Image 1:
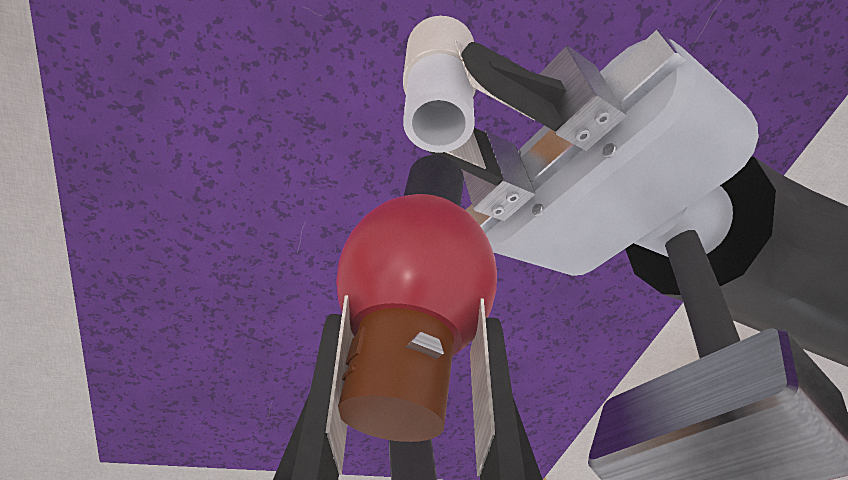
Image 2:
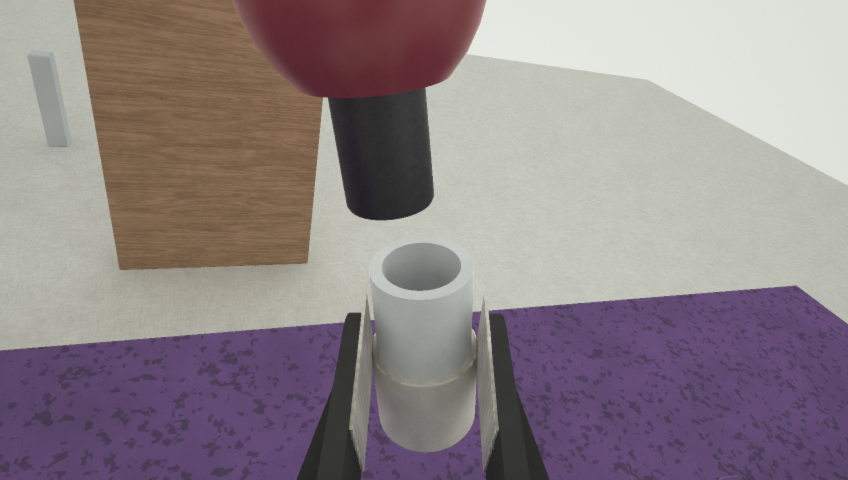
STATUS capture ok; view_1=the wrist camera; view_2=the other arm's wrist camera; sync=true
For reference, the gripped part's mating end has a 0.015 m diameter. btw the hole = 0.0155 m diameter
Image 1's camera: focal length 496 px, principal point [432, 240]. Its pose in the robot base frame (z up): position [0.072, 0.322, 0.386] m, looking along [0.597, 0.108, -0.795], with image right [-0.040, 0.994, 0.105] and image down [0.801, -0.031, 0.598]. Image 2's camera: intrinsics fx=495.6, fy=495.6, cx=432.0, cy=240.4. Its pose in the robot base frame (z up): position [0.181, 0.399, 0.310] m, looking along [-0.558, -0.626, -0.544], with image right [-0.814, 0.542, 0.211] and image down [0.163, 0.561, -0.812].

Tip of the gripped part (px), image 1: [436, 175]
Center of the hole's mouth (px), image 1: [438, 123]
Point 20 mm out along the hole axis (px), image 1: [437, 168]
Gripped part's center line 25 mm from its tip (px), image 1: [424, 242]
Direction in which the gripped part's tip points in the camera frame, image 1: [0.13, -0.73, 0.67]
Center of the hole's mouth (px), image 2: [421, 265]
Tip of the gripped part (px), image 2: [390, 201]
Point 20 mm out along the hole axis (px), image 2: [417, 172]
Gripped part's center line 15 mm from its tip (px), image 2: [379, 114]
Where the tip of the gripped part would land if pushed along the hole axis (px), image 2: [396, 275]
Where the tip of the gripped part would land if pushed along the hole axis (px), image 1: [437, 139]
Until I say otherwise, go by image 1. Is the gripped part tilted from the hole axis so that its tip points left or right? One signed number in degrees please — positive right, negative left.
6
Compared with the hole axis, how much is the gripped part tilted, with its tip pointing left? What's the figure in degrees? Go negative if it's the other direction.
-6
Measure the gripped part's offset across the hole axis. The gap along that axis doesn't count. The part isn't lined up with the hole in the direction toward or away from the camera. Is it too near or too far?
Too far
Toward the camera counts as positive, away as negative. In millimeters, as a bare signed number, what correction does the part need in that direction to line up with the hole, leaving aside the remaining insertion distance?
5.6
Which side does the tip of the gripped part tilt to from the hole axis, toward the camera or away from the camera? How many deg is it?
0 degrees
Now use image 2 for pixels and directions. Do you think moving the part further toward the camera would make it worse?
Yes
